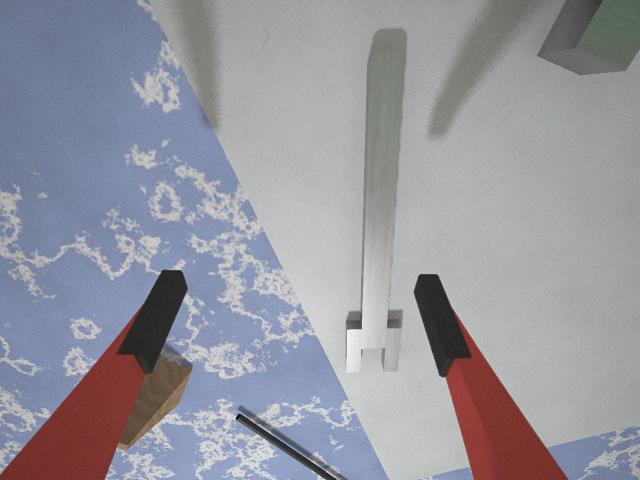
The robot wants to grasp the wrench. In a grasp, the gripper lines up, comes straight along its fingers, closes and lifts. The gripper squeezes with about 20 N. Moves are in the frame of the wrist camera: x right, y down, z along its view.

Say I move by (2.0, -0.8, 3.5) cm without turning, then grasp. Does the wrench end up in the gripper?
No

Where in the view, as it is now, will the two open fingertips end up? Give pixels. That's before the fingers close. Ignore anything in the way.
(262, 251) and (436, 254)

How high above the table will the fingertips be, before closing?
1.3 cm

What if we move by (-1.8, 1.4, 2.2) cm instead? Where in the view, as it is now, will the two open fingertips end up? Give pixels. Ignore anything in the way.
(164, 306) and (357, 309)

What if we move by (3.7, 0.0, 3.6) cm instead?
(299, 269) and (471, 272)
